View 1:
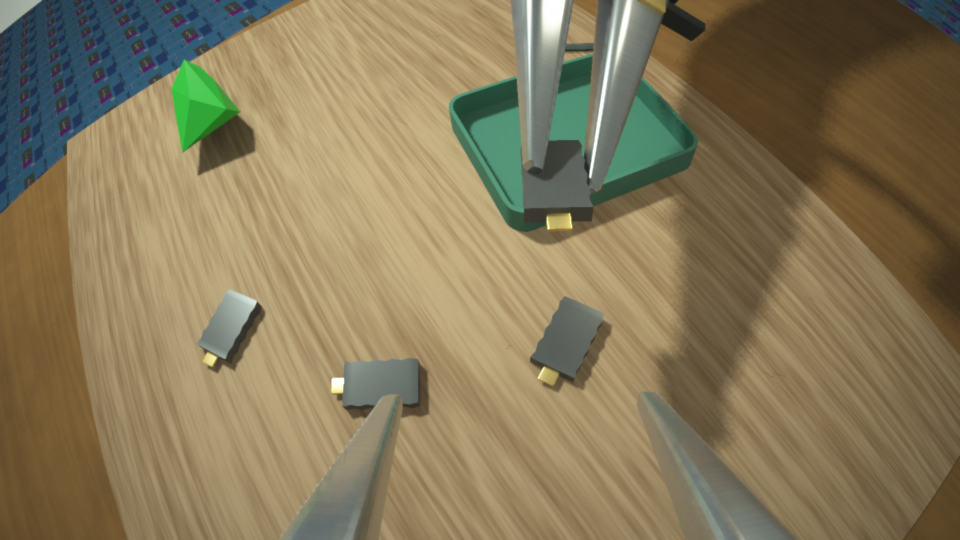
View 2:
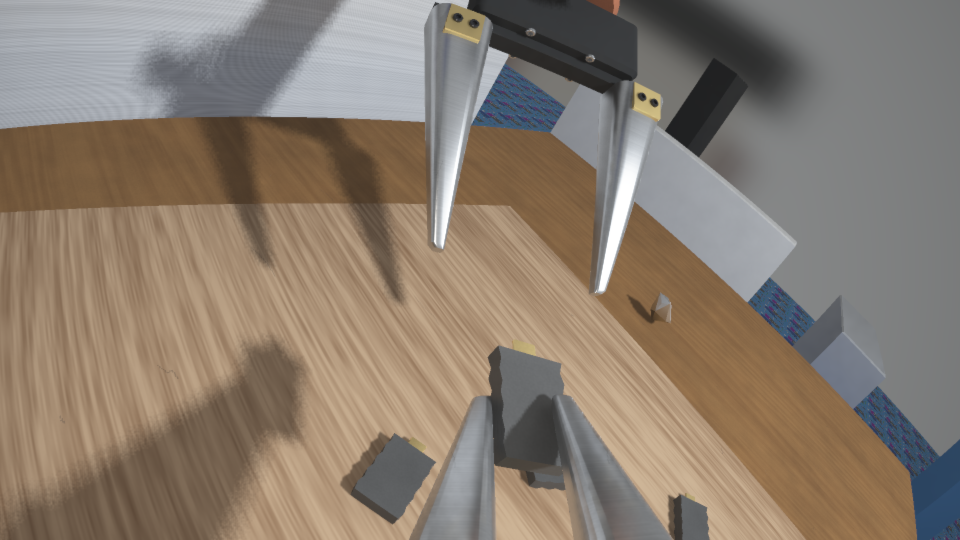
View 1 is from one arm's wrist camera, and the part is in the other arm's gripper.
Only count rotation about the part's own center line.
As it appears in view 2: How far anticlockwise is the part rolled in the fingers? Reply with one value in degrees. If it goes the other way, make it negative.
-27.5
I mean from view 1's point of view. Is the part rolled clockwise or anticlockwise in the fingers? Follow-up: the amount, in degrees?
anticlockwise, 27.5°
